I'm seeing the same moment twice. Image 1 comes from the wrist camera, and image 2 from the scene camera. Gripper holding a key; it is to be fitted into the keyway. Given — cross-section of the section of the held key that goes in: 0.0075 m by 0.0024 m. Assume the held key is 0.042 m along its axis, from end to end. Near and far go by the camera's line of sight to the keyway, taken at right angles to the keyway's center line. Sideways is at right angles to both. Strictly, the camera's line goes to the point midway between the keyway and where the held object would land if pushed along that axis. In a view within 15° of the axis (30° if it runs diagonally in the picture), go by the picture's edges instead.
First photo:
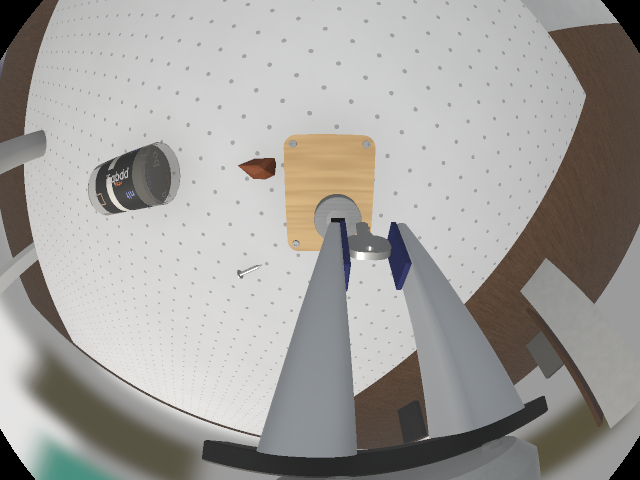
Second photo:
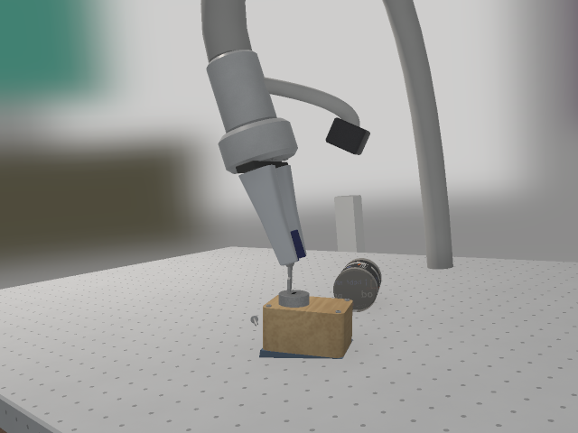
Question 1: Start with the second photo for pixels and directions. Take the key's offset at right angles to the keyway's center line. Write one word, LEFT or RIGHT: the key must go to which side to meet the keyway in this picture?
RIGHT
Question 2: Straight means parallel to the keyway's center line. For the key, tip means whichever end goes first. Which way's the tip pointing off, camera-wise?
Toward the camera.
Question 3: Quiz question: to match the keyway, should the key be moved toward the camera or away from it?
Away from it
